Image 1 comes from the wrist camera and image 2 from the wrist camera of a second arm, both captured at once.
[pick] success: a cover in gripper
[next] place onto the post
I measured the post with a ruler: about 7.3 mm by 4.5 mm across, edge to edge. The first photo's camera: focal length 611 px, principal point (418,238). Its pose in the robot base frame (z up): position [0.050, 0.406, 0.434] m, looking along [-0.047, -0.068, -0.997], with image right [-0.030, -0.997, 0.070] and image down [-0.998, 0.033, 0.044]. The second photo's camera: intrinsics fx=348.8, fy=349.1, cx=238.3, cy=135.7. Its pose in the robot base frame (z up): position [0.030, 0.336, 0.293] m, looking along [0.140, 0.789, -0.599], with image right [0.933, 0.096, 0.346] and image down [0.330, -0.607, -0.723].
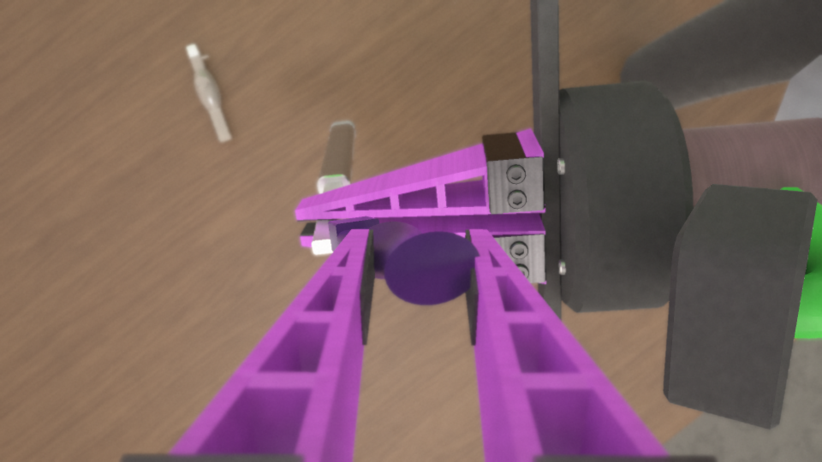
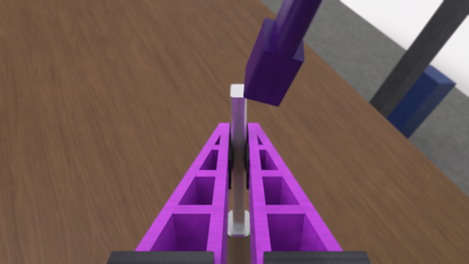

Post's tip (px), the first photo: (324,246)
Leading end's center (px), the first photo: (349,234)
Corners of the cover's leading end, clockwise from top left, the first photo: (327,221), (367,215), (371,246), (331,252)
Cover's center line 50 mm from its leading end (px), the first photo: (390,250)
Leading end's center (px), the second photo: (261,86)
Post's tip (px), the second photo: (238,90)
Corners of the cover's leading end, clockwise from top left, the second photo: (245,65), (279,75), (278,108), (242,98)
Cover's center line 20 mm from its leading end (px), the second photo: (292,19)
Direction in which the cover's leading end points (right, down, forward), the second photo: [-0.28, 0.59, 0.76]
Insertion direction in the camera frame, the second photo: [0.00, 0.79, 0.61]
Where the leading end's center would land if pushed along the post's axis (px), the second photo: (260,107)
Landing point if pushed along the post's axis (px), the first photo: (350,225)
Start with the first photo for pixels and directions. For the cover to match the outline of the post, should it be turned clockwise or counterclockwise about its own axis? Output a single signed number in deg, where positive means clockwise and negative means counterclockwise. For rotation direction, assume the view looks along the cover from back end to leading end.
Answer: -1.7
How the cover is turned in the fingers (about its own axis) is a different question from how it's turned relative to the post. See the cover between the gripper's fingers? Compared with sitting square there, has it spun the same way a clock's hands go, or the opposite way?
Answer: It has spun the opposite way to a clock's hands, by 7.0°.
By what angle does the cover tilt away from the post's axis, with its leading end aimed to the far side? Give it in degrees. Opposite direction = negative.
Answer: 19.6
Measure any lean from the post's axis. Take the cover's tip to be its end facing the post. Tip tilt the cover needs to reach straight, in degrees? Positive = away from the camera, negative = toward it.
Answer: -19.6°
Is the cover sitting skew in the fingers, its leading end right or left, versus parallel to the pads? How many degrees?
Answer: Left, 16.6 deg
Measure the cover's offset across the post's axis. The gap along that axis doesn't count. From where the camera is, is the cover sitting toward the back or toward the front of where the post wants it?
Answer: front
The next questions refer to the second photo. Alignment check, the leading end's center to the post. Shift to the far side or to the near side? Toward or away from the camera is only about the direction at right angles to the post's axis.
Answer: Far side
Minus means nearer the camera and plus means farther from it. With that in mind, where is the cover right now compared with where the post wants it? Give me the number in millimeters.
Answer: -8.8 mm
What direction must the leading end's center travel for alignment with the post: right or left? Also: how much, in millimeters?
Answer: Left, 6.2 mm
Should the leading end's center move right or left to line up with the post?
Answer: Left
